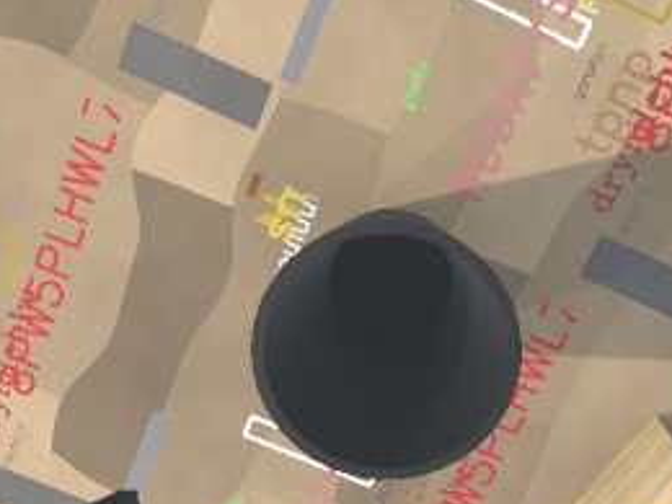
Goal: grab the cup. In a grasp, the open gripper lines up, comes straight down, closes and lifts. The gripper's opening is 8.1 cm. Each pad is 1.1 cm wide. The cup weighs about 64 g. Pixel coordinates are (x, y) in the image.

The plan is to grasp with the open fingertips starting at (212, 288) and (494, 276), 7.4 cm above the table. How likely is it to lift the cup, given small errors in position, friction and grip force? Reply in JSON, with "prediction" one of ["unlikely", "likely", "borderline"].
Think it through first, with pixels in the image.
Way in: a finger hits the cup at (512, 304).
Answer: {"prediction": "unlikely"}
